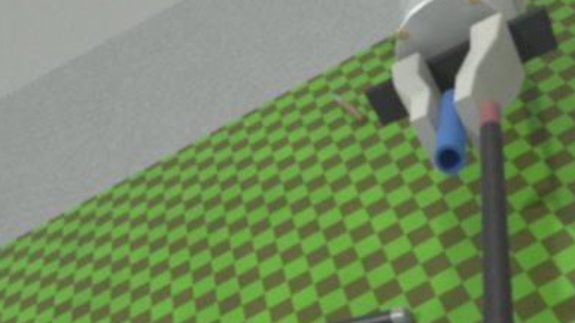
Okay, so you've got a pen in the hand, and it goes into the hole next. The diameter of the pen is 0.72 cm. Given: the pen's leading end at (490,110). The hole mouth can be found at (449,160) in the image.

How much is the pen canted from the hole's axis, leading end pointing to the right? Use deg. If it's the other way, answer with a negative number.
-1.6

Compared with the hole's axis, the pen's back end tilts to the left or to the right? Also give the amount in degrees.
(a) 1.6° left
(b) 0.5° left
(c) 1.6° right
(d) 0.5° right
c

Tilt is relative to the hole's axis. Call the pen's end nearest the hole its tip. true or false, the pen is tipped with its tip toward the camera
true

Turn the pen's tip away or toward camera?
away

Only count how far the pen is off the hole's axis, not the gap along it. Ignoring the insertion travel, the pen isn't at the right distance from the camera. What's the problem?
It's too close to the camera.

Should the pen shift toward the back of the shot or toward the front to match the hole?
Toward the back
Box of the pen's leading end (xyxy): [482, 102, 497, 118]
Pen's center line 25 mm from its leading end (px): (491,151)
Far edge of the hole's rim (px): (449,170)
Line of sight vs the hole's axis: 27.5°
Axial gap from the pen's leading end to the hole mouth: 5.3 mm
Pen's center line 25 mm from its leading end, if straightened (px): (489,147)
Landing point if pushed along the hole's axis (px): (490,103)
